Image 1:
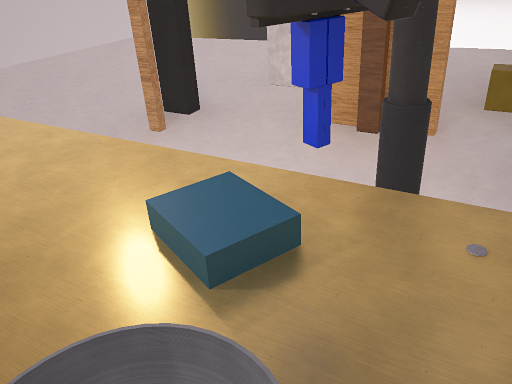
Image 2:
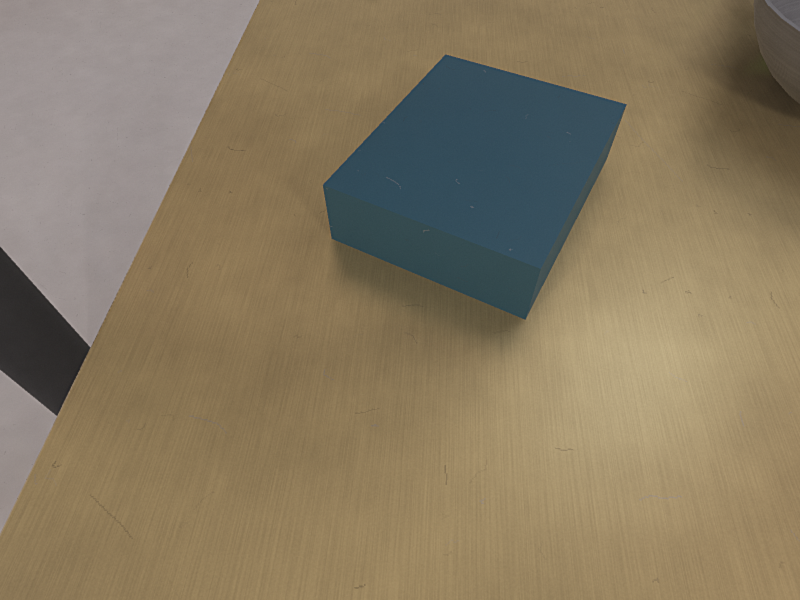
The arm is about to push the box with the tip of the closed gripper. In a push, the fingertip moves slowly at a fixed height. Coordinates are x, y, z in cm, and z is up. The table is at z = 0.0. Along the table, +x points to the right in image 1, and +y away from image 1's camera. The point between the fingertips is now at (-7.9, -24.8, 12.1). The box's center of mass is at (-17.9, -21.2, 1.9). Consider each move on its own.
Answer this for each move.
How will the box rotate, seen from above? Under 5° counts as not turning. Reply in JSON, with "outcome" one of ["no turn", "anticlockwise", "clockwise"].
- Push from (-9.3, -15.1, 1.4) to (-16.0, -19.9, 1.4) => {"outcome": "no turn"}
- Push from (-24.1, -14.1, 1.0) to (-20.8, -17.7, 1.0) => {"outcome": "no turn"}
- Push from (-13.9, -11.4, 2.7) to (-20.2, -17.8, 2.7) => {"outcome": "anticlockwise"}
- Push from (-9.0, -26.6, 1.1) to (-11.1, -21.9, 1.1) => {"outcome": "anticlockwise"}
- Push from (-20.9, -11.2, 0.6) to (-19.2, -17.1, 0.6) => {"outcome": "no turn"}
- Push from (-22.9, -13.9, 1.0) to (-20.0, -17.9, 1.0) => {"outcome": "no turn"}
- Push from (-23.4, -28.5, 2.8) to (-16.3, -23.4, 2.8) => {"outcome": "anticlockwise"}
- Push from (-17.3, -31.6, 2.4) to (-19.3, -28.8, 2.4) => {"outcome": "clockwise"}
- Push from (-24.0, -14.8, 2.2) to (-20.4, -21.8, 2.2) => {"outcome": "anticlockwise"}
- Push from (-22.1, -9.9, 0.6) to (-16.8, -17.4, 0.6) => {"outcome": "clockwise"}
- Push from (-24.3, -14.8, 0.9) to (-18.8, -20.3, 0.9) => {"outcome": "no turn"}
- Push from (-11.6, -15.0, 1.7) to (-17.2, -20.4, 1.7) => {"outcome": "no turn"}
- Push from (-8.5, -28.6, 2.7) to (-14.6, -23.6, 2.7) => {"outcome": "no turn"}
